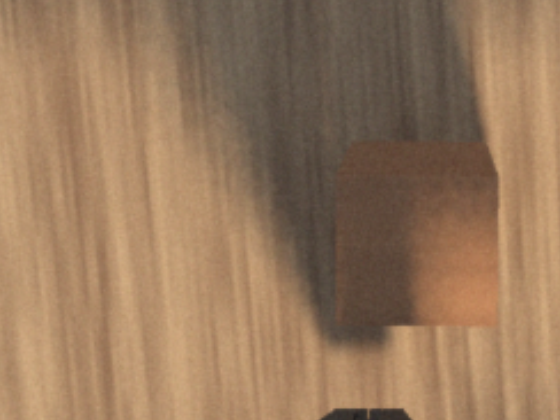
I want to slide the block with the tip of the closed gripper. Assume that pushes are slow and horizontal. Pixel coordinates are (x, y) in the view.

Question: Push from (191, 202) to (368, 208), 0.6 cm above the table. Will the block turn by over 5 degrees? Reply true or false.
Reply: false

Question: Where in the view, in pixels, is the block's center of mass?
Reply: (418, 225)

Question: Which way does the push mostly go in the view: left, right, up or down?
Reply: right
